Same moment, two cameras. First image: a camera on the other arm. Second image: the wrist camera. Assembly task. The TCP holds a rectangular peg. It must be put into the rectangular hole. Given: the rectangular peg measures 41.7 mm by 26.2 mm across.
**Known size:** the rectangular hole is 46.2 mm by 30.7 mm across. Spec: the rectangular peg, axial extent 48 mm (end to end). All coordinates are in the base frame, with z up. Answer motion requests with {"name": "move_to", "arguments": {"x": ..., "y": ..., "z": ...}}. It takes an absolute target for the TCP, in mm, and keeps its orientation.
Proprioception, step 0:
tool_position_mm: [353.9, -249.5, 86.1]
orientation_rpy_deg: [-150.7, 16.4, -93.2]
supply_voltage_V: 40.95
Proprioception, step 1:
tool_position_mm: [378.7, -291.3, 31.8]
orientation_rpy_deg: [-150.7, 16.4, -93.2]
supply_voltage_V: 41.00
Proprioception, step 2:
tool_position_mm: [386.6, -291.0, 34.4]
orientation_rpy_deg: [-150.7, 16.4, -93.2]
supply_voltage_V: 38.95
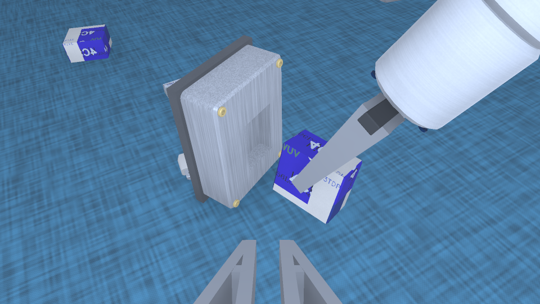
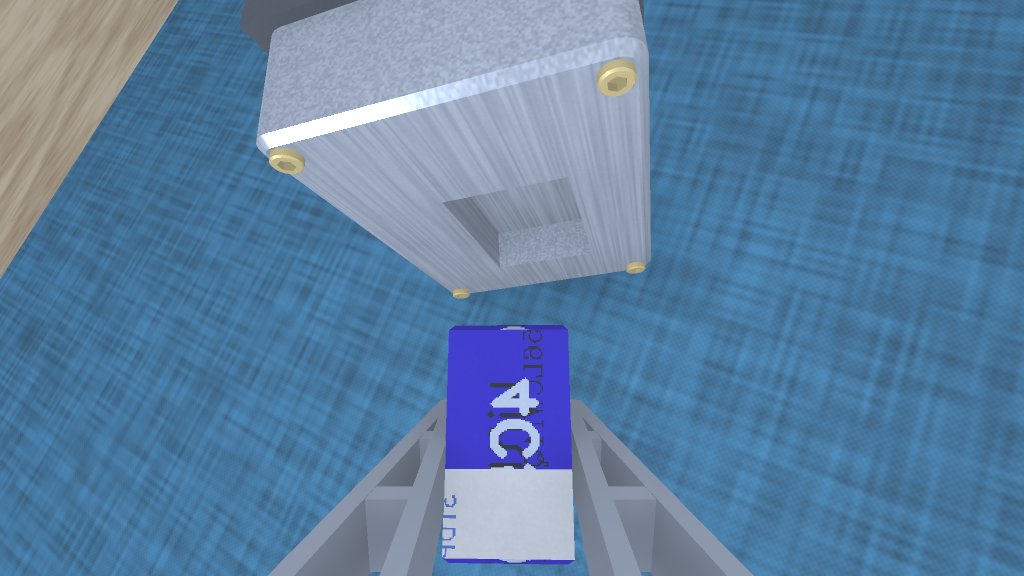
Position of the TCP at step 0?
[353.9, -249.5, 86.1]
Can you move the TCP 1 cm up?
{"name": "move_to", "arguments": {"x": 386.6, "y": -291.0, "z": 44.4}}
